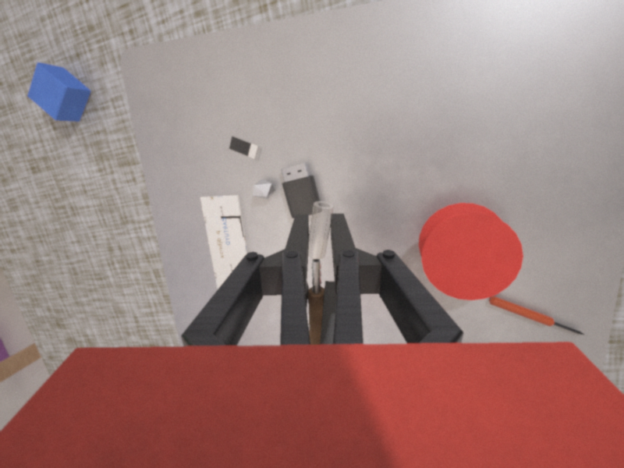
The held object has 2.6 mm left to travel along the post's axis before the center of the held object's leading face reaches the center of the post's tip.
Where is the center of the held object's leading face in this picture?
[315, 254]
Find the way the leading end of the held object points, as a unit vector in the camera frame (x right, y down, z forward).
[-0.14, 0.90, 0.42]
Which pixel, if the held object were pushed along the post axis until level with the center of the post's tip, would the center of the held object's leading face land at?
[315, 258]
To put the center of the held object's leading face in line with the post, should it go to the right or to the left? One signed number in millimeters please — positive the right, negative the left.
0
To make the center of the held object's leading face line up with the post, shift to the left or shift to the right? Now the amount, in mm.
0 mm
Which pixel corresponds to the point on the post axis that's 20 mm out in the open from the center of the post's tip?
[315, 225]
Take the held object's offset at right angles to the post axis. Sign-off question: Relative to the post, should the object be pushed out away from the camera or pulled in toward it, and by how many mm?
In toward the camera, 2 mm
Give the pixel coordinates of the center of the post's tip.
[316, 260]
